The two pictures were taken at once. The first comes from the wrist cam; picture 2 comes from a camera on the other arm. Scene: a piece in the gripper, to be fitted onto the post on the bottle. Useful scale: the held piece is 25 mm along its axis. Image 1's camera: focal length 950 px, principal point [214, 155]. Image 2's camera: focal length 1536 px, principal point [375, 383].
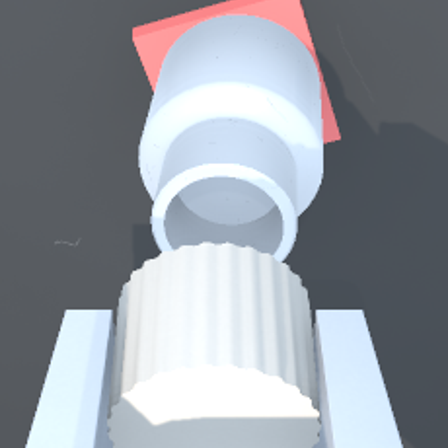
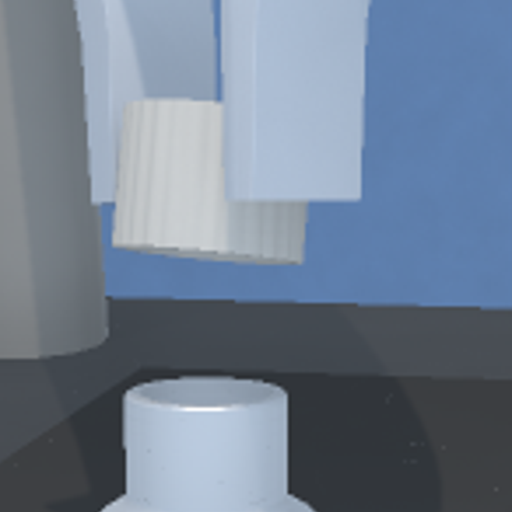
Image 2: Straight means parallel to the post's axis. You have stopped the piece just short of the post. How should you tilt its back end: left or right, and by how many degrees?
Left, 5°
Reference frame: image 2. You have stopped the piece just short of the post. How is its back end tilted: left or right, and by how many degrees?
Right, 5°
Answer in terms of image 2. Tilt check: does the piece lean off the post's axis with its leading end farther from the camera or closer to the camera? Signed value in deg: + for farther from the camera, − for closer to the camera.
-9
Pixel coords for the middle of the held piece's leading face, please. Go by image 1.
[214, 309]
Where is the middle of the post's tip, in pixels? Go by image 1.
[223, 227]
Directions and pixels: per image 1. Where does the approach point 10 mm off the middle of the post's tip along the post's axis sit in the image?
[220, 257]
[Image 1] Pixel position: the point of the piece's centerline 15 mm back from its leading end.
[214, 379]
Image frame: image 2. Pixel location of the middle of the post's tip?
[206, 391]
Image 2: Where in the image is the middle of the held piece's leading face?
[207, 255]
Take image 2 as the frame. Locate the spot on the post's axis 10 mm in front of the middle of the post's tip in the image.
[206, 337]
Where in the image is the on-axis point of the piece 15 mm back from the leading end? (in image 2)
[215, 171]
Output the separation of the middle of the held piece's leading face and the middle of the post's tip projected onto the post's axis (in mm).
24.8
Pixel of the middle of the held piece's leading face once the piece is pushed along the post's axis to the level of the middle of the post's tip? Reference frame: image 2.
[208, 391]
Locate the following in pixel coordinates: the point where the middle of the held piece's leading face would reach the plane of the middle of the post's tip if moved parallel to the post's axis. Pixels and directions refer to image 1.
[223, 228]
